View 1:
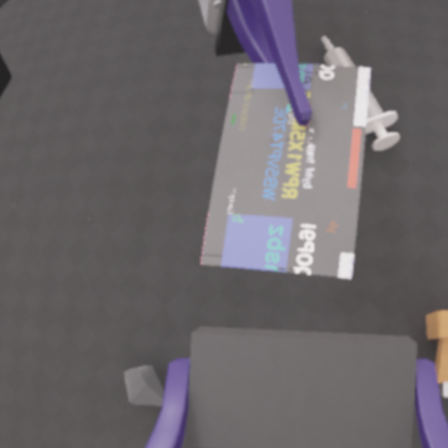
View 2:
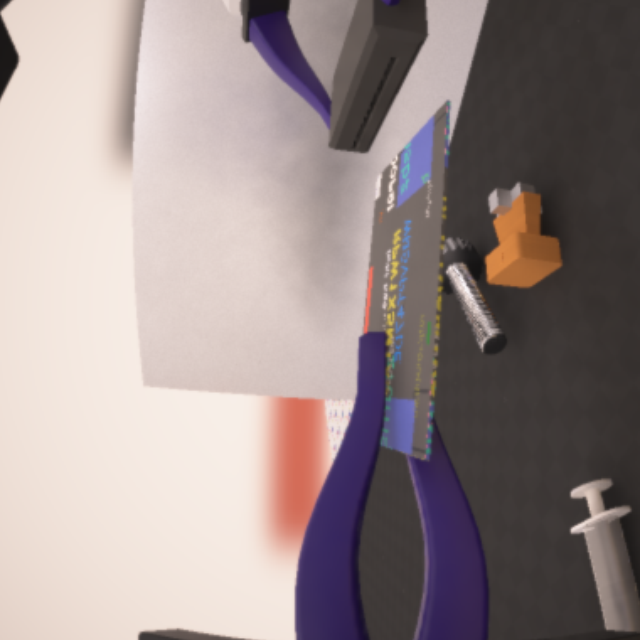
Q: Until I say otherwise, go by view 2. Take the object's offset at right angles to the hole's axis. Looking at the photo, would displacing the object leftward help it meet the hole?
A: Yes
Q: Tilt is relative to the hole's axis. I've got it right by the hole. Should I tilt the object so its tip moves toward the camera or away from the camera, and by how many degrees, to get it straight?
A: Tip away from the camera, 3°
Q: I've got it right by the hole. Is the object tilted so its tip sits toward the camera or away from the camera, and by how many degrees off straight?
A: Tip toward the camera, 3°
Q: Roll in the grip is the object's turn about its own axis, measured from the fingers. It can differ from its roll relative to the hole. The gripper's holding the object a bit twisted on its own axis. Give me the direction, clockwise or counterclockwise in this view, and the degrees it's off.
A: Clockwise, 21°
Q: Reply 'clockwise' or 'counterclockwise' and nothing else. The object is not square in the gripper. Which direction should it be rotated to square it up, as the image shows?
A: counterclockwise
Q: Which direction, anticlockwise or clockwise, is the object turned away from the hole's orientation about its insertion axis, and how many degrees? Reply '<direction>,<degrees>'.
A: clockwise,4
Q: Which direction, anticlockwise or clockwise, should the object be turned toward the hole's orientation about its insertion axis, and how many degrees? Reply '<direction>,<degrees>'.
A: anticlockwise,4
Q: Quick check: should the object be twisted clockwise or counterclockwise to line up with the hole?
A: counterclockwise
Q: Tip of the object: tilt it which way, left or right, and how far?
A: 4° to the left
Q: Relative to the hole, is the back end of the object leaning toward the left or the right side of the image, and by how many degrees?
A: Toward the left side, 4 degrees
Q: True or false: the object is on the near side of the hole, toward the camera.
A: True
